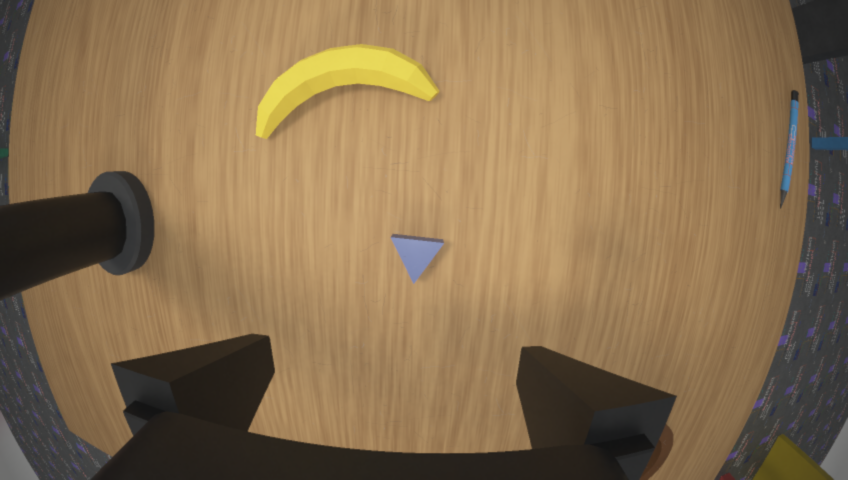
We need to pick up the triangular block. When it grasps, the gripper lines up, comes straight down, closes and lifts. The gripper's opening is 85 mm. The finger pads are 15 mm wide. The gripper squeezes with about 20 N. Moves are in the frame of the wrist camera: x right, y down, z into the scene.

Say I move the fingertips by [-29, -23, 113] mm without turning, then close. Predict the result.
A finger hits the triangular block on the way in.

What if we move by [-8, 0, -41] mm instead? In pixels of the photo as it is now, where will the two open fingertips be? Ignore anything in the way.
[187, 395] and [531, 426]

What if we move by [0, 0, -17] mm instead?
[251, 369] and [532, 383]

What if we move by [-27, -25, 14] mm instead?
[223, 276] and [436, 288]

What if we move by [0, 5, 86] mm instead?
[333, 316] and [479, 321]

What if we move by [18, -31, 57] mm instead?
[351, 257] and [524, 261]

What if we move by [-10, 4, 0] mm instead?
[250, 361] and [490, 377]

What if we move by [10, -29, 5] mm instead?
[299, 272] and [545, 279]

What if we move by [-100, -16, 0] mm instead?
[95, 290] and [231, 312]
